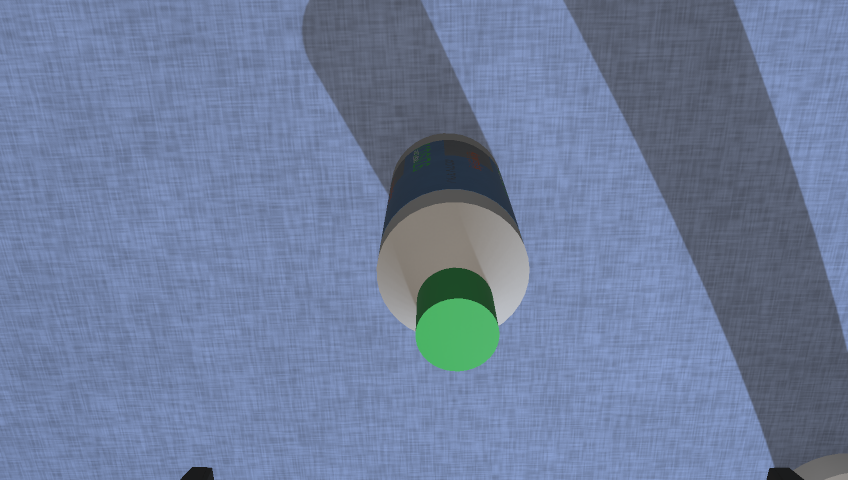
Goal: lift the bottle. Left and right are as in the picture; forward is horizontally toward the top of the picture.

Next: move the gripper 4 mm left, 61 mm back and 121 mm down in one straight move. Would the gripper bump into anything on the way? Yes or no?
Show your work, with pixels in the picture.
Path of the gripper's tip: (489, 477) to (446, 375)
Height above the table: 260 mm to 139 mm
Nothing is in the way.
Answer: No

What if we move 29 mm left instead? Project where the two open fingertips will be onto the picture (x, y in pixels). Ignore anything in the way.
(46, 476) and (595, 476)
